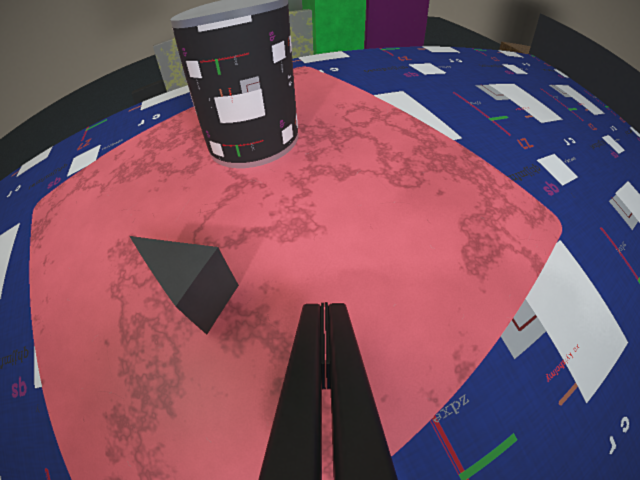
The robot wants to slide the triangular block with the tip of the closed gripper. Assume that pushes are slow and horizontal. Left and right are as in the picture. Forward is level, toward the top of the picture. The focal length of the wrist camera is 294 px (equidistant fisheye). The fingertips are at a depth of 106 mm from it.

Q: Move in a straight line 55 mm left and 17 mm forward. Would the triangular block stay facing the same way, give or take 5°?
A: Yes

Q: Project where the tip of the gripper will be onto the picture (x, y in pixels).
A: (193, 272)

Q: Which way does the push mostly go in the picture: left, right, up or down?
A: left

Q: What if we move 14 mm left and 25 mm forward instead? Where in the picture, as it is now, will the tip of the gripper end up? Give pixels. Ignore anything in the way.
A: (290, 257)
